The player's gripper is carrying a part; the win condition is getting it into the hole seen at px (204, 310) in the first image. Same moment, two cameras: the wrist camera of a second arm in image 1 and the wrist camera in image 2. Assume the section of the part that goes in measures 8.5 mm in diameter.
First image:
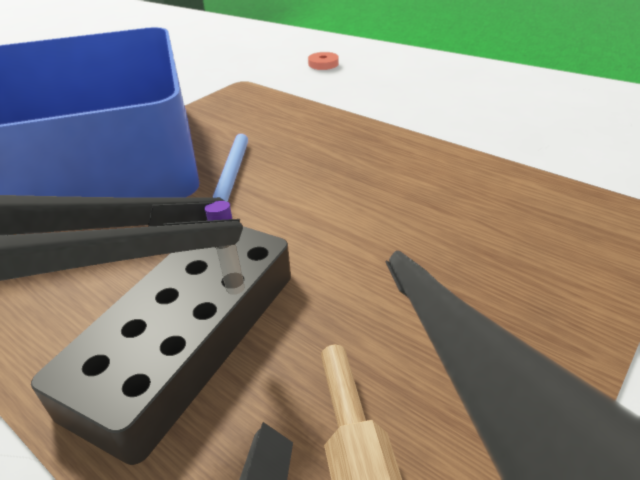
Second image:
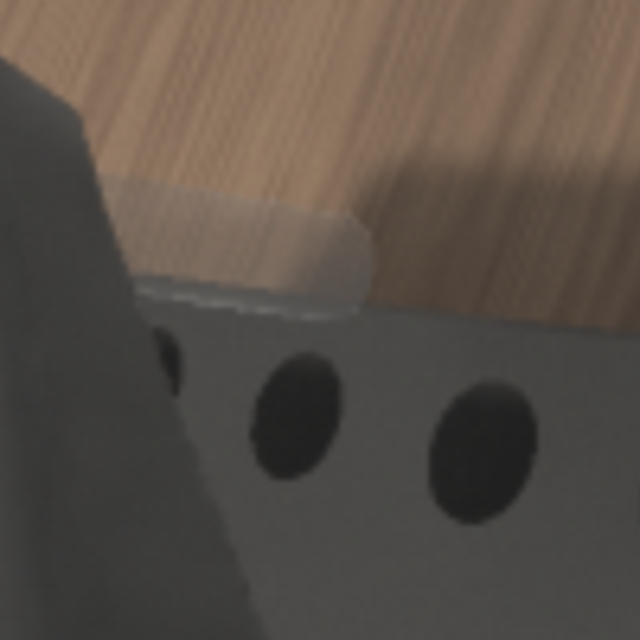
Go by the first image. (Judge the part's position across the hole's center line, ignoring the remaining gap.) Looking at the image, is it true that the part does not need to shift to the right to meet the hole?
Yes
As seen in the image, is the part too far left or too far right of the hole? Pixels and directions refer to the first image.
Too far right
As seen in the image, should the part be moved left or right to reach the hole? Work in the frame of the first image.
Left
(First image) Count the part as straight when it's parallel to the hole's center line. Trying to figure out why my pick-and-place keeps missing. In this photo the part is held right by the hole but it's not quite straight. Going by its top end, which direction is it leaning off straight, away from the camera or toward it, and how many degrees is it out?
Away from the camera, 10°
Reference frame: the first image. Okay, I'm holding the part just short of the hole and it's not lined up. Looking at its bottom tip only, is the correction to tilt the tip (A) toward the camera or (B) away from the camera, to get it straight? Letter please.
B
